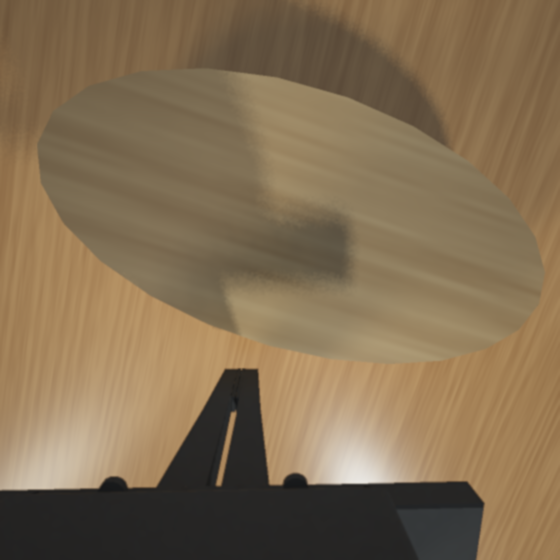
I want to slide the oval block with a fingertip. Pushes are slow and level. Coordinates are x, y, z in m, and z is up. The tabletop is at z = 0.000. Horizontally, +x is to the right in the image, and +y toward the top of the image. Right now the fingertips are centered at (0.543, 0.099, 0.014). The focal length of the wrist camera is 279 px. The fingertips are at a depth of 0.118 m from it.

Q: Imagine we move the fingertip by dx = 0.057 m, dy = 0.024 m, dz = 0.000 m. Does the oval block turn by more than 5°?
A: Yes

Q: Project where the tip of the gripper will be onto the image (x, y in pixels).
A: (378, 318)

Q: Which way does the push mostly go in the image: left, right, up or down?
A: right

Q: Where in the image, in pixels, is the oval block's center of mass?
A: (299, 230)

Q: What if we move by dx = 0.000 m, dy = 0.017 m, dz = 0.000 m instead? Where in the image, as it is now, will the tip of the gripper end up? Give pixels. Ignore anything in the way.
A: (241, 336)

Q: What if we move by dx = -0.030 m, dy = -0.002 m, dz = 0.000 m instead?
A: (171, 379)
